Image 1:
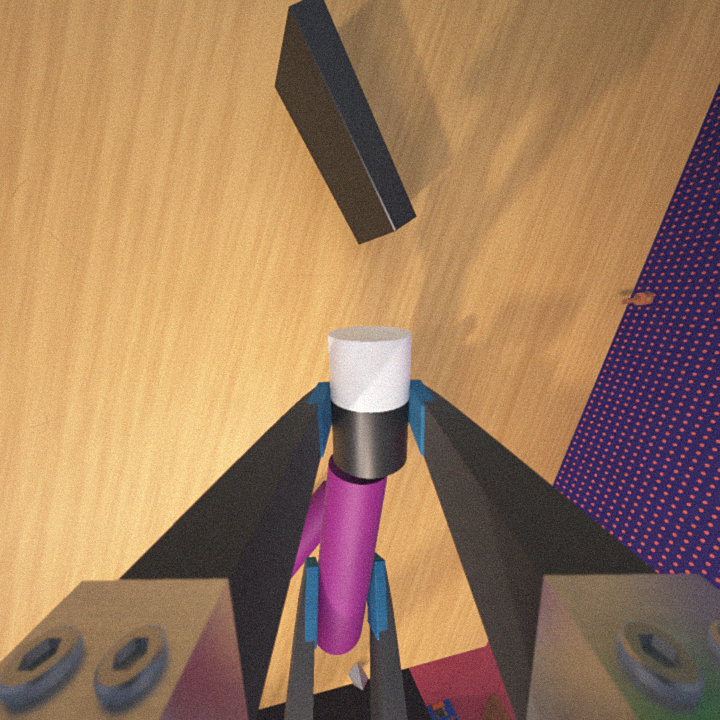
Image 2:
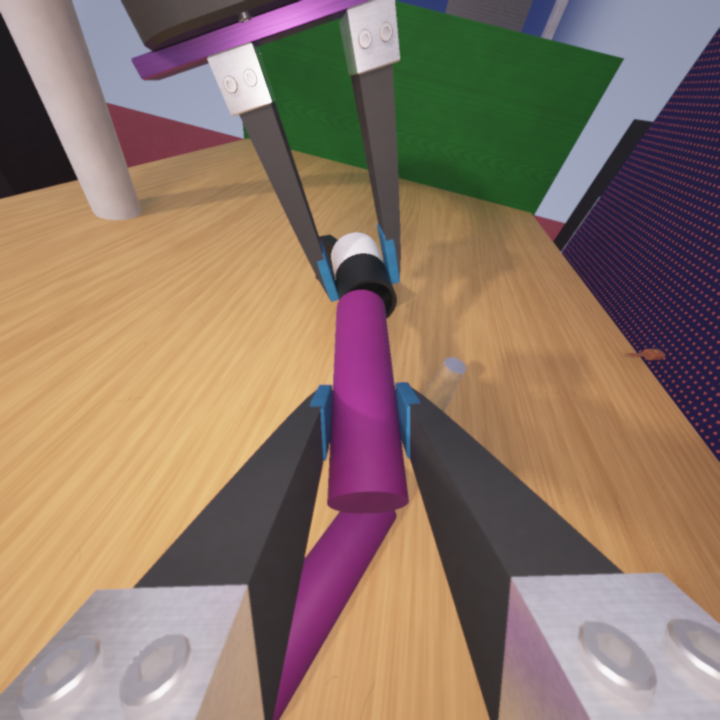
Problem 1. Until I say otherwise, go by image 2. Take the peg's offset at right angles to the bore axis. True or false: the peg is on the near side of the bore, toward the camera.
True
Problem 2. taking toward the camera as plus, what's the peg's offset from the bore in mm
+2 mm
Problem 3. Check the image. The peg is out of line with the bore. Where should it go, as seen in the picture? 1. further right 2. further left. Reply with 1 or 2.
1
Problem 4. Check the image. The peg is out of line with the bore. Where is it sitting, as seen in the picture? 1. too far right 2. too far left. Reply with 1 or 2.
2
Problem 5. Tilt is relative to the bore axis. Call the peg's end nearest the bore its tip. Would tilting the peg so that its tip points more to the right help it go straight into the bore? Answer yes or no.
no
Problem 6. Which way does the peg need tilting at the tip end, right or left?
Left
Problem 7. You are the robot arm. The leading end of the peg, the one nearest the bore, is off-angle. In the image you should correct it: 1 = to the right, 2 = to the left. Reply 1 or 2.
2
